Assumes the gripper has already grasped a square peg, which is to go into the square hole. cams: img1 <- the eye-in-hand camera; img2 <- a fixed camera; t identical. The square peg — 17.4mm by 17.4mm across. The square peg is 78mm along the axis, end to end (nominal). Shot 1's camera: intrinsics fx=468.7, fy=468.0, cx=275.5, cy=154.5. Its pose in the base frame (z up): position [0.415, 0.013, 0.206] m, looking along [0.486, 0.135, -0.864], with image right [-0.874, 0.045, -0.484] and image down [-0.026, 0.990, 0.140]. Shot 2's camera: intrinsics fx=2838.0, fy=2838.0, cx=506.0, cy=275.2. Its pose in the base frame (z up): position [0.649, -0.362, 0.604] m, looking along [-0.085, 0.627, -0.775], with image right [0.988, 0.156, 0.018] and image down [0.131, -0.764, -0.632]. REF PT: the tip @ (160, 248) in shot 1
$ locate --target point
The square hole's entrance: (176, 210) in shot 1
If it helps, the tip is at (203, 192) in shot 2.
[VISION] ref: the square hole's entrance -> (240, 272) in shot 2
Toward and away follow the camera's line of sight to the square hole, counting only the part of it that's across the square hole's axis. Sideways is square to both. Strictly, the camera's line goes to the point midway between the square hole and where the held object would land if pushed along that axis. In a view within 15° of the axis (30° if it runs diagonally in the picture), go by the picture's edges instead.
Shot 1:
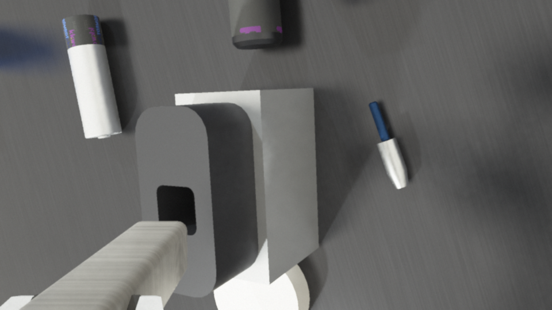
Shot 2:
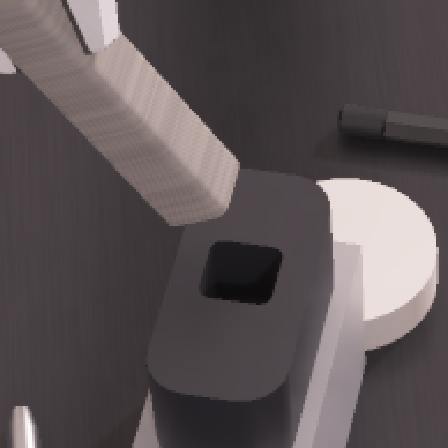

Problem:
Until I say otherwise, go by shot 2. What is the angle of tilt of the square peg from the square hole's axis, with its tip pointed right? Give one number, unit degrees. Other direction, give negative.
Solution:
29
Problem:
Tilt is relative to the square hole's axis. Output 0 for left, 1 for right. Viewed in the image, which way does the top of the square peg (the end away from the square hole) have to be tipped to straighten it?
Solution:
1
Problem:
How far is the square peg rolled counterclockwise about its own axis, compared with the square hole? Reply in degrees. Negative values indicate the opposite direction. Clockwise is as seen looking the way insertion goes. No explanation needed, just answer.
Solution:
-2
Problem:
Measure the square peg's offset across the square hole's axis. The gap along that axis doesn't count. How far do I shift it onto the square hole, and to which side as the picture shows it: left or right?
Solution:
7.0 mm to the right
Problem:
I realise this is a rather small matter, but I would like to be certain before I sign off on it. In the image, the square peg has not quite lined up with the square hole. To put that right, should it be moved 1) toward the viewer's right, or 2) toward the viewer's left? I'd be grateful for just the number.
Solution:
1
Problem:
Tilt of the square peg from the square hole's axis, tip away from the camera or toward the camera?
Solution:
Toward
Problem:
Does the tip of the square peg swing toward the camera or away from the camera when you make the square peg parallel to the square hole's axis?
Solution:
Away
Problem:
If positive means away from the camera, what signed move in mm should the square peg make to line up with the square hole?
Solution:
-9.4 mm
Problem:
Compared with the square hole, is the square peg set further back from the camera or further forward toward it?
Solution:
Further back
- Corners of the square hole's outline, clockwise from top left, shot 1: (155, 184), (193, 187), (197, 236), (159, 231)
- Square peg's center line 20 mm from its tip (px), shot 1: (142, 267)
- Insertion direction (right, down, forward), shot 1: [0.48, -0.14, 0.86]
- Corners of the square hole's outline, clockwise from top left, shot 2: (212, 239), (285, 248), (269, 306), (196, 296)
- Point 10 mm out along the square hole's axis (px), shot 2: (238, 245)
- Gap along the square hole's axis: 19.2 mm
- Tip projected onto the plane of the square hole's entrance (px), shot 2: (208, 245)
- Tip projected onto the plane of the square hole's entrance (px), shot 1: (197, 231)
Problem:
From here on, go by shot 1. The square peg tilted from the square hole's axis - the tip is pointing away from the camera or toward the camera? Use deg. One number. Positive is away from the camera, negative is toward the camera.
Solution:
29
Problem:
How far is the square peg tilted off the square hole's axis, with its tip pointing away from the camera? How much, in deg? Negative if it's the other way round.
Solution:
29
